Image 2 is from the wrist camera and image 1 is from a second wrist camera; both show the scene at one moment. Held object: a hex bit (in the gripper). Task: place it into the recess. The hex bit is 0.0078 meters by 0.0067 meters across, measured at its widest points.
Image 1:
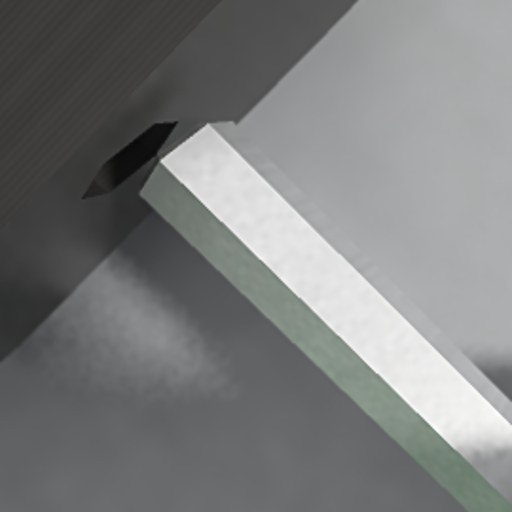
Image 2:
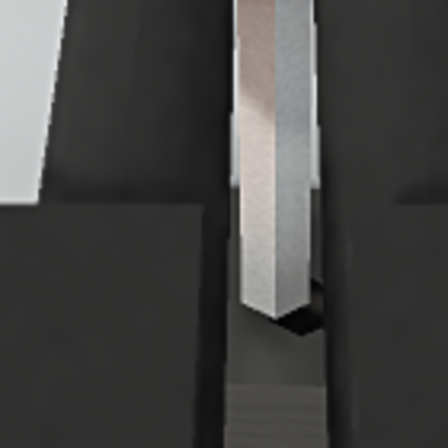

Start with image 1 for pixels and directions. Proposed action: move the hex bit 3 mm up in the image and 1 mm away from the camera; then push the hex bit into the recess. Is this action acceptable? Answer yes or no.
No. That move goes the wrong way. Swing the hex bit's back end 2 degrees away from the camera, pivoting on its tip. Turn it 3 degrees clockwise, as seen from its back end. Move the hex bit 3 mm down in the image and 1 mm away from the camera. Then push it straight in.
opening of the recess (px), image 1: [130, 159]
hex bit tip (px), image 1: [181, 151]
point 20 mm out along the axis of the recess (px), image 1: [359, 368]
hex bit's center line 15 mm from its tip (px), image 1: [347, 315]
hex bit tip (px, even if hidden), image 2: [275, 290]
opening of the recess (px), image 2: [302, 305]
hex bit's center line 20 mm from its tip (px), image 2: [275, 145]
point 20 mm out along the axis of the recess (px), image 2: [300, 154]
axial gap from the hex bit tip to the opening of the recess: 2 mm
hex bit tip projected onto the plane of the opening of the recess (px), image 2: [275, 303]
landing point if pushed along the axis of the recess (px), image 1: [159, 131]

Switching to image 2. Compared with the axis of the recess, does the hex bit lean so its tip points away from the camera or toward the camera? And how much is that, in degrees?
3 degrees away

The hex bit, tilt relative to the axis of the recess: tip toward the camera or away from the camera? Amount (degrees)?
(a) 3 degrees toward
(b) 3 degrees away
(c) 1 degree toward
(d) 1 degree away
b
